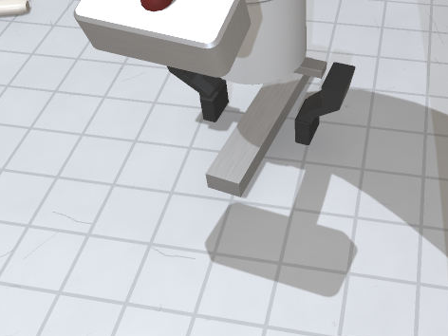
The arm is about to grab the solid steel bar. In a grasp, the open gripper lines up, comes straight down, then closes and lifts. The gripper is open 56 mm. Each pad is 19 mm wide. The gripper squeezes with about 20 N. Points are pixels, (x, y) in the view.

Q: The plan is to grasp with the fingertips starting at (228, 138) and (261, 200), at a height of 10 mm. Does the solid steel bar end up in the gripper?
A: No.
